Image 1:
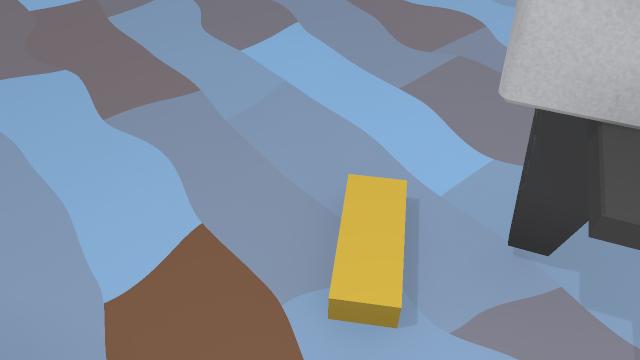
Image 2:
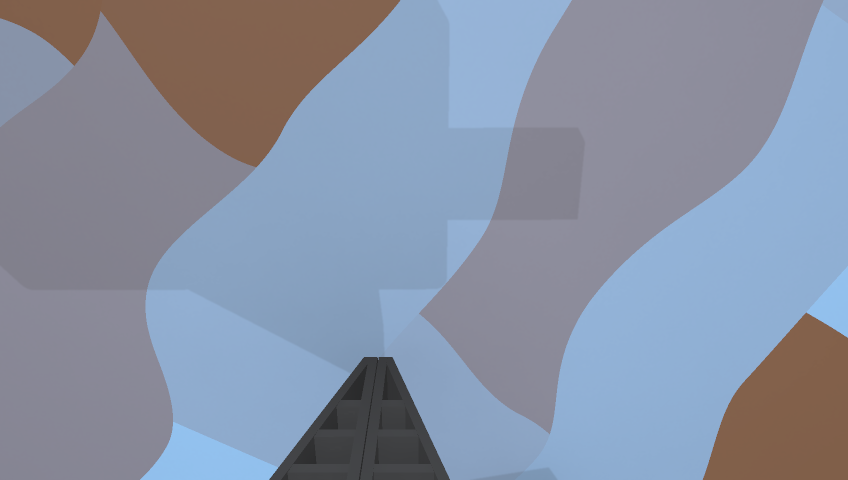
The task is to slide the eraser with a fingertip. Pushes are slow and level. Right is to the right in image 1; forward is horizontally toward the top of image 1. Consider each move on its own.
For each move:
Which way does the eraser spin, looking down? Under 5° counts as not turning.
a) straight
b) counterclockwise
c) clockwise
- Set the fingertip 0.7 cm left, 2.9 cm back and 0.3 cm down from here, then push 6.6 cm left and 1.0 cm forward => c
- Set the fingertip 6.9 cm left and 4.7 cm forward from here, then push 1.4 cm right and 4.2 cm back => c
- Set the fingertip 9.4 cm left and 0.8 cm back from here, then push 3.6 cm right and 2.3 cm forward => c
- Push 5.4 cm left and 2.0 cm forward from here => b
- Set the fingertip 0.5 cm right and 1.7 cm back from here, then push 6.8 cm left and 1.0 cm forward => c
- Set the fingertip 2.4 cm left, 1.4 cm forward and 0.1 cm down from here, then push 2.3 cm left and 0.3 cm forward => b
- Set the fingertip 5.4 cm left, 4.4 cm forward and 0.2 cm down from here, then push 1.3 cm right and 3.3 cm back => c
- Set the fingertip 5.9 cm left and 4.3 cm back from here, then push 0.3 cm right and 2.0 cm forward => a
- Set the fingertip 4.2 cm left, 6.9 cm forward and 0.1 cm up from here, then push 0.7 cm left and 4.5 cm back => a
